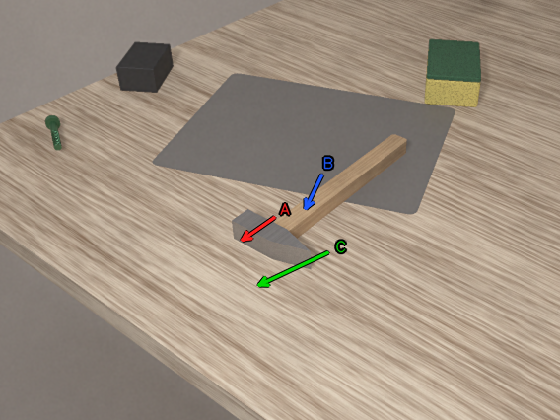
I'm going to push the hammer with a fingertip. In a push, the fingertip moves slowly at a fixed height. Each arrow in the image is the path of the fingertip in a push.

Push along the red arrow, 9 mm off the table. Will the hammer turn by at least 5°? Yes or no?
Yes

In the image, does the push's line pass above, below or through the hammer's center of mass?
Above it

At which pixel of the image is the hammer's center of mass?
[279, 230]

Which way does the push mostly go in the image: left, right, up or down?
left

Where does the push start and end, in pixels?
From [274, 217] to [242, 239]
